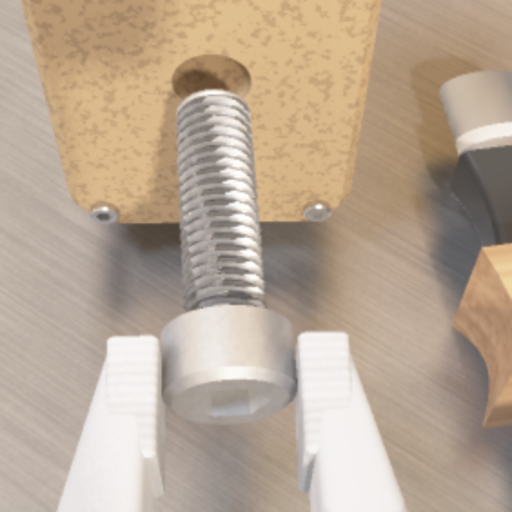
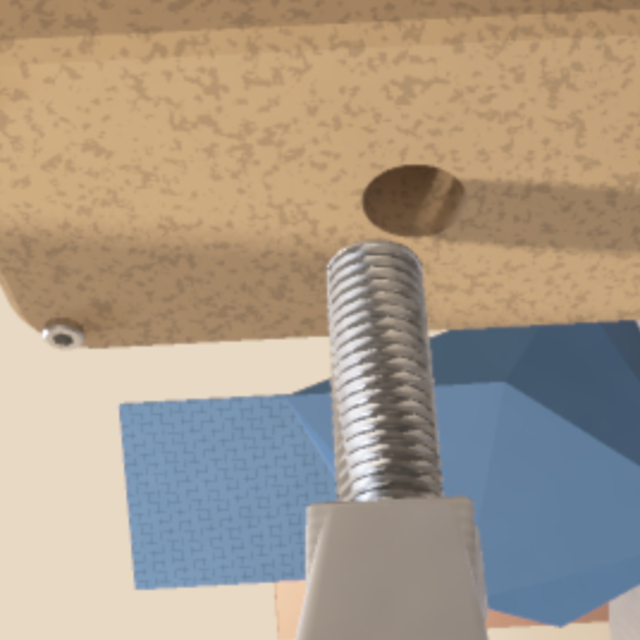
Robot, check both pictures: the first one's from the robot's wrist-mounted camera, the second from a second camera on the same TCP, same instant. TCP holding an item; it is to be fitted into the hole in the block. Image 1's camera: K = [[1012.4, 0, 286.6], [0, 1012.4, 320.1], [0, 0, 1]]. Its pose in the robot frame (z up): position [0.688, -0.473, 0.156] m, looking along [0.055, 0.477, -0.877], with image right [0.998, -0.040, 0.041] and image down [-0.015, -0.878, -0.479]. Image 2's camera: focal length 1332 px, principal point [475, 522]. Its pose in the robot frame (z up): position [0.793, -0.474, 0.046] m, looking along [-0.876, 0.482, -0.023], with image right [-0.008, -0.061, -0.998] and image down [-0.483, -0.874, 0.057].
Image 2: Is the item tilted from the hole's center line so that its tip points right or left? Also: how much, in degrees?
Left, 2°
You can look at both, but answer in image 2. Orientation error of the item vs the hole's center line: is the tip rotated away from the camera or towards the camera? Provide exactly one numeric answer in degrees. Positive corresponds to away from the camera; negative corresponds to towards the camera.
3
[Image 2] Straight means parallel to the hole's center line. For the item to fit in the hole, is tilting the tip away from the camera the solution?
No
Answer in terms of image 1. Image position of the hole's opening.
[211, 82]
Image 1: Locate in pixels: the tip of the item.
[213, 111]
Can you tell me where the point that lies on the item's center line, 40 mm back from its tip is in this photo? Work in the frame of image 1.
[230, 392]
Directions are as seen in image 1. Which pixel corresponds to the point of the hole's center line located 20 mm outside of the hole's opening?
[212, 200]
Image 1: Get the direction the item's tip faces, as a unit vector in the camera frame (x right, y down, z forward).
[-0.08, -0.89, 0.45]
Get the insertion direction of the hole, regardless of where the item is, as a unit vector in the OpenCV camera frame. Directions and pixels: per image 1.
[-0.04, -0.88, 0.48]
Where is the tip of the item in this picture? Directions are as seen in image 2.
[374, 269]
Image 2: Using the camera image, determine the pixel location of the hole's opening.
[414, 202]
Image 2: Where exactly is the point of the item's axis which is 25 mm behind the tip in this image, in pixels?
[388, 473]
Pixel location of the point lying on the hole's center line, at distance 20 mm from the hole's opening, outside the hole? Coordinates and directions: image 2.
[422, 356]
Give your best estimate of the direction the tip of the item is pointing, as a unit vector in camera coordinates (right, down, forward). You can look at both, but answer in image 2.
[-0.09, -0.85, 0.52]
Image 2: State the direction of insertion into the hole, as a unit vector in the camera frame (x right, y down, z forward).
[-0.06, -0.87, 0.48]
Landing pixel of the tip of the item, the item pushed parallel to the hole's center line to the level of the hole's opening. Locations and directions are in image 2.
[372, 202]
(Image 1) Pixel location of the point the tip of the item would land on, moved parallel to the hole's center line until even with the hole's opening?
[212, 60]
